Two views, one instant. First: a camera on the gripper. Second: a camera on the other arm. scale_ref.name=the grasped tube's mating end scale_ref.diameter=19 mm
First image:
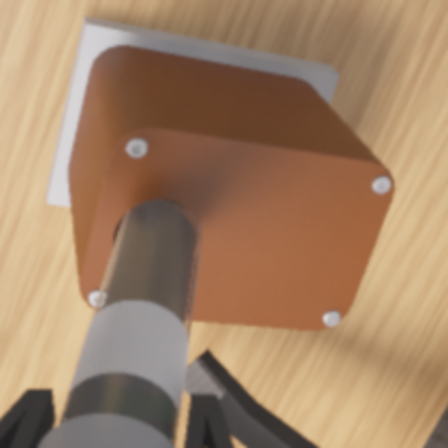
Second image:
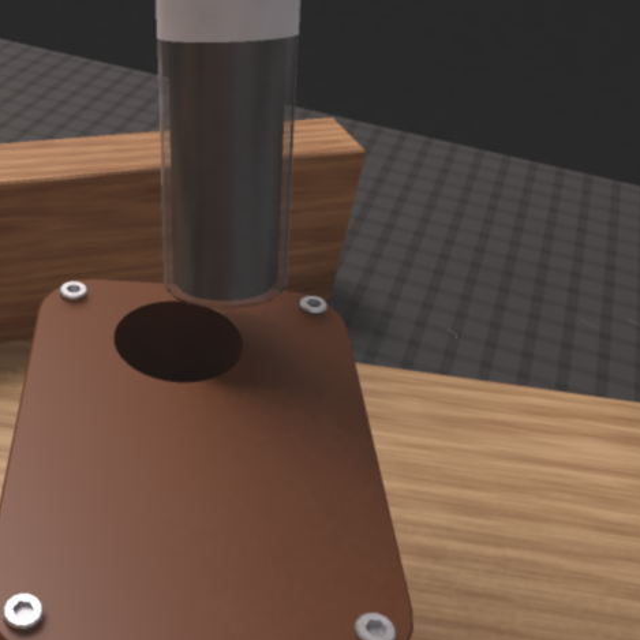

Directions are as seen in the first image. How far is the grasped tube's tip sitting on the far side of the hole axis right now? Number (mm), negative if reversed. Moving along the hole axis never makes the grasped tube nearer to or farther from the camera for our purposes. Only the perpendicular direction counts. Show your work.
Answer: The first image: tip at (161, 233), hole at (156, 237)
The second image: tip at (225, 288), hole at (178, 339)
Let g be the gap along the axis, d the offset away from the first image's camera, and s the offset to the right in the first image
s ≈ 1.4 mm
In the first image it looks -0.6 mm out along the axis: 0.55 g + 0.84 d - 0.01 s = -0.6
In the second image it looks 8.5 mm out along the axis: 0.78 g - 0.32 d - 0.53 s = 8.5
Solving: g = 9.1 mm, d = -6.7 mm
=> -6.7
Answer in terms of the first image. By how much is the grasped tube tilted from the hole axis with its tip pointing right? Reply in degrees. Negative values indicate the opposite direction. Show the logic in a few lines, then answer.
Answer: Tip at (161, 233)
50 mm back along its center line: (125, 397)
If it were straight, that would be at (207, 387)
The difference has a component of 81.5 px left
At about 5.97 px/mm, that's 81.5 / 5.97 = 13.7 mm
Its back end leans asin(13.7 / 50) = 16° that way, so its tip points right
=> 16
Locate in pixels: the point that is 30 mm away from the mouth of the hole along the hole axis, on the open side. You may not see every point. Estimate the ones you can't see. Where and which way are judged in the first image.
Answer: (178, 314)
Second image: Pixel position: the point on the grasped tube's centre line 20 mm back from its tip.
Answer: (226, 158)
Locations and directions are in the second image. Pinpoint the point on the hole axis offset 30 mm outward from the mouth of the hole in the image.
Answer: (195, 168)
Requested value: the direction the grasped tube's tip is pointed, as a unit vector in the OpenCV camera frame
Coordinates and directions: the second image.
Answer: [0.03, 0.88, 0.47]
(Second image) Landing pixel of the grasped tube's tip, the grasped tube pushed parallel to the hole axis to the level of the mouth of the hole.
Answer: (218, 335)
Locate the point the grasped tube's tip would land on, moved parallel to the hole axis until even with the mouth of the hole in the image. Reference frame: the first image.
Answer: (155, 213)
